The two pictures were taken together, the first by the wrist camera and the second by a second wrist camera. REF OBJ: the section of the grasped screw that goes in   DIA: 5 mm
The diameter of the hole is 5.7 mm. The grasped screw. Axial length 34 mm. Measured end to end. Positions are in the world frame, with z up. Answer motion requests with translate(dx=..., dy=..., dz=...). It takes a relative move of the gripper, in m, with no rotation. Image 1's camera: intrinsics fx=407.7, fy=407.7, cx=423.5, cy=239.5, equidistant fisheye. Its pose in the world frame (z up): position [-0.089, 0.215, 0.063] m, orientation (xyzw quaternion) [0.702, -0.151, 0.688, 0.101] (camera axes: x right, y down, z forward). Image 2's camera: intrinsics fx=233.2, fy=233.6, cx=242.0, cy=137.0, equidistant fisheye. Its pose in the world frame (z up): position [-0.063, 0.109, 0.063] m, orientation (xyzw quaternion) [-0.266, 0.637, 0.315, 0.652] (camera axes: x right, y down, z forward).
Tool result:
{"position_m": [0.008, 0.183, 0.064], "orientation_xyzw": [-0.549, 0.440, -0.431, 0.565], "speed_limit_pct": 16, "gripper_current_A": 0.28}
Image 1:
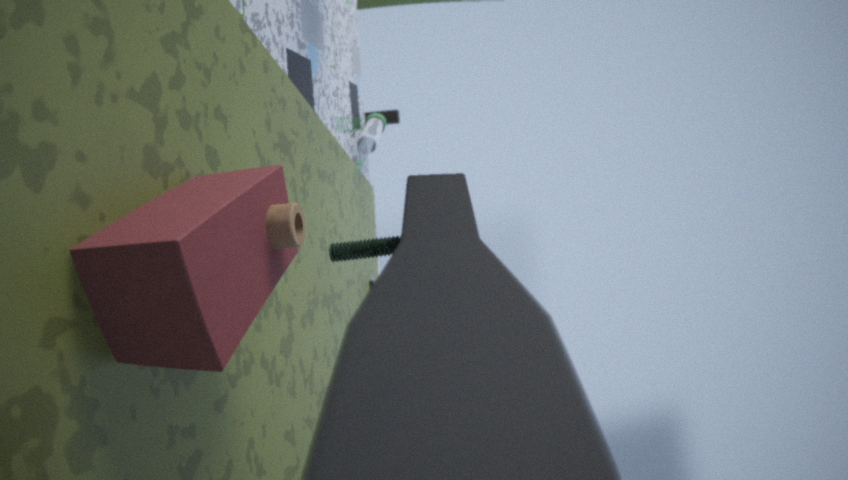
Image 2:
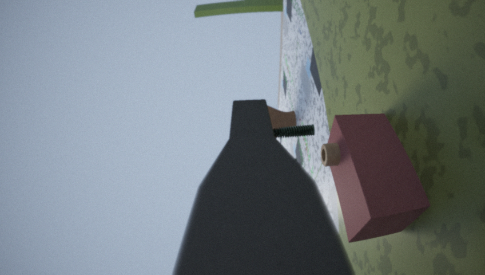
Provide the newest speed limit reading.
16%
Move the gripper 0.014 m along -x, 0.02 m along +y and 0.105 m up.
translate(dx=-0.014, dy=0.020, dz=0.105)
